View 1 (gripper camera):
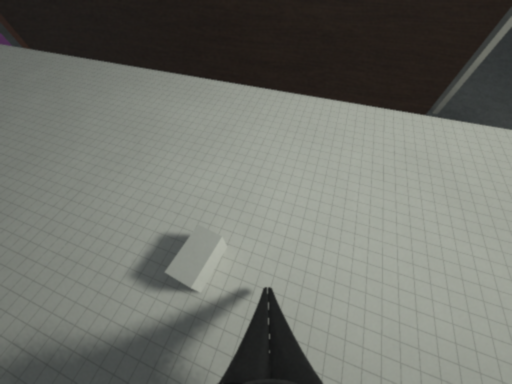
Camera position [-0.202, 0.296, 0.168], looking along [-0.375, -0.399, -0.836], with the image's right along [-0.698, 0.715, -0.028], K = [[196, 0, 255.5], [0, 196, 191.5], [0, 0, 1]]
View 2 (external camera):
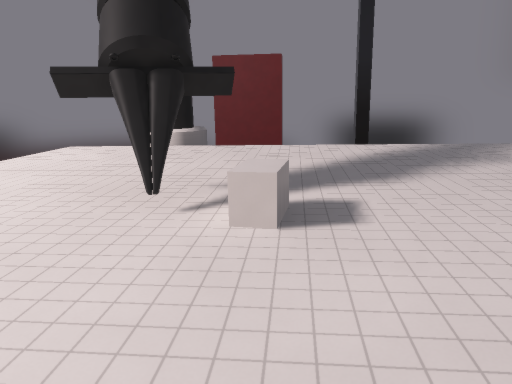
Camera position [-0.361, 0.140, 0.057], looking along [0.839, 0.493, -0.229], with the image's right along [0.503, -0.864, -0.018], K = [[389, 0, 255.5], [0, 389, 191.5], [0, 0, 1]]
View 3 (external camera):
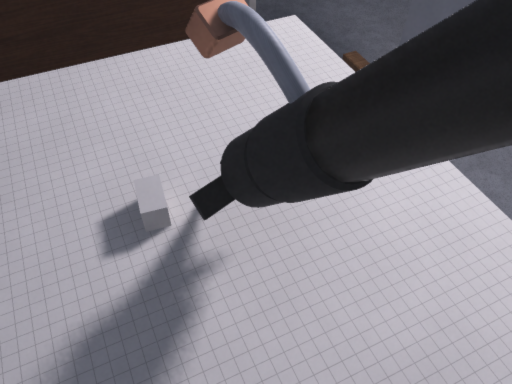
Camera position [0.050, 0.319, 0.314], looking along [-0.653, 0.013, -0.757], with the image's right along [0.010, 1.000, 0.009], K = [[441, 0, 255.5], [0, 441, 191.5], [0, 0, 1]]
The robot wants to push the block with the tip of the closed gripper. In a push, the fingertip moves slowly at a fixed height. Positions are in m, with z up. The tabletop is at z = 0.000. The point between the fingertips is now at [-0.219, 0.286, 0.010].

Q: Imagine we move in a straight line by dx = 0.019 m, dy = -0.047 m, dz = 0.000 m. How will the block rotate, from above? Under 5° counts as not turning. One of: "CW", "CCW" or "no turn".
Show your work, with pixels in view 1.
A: The push goes from [267, 289] to [207, 261].
In view 1, it goes mostly left.
The center of mass is at [199, 258].
The push's line passes through the center of mass.
Pushing left, through the center of mass, slides it with almost no turn.
Answer: no turn
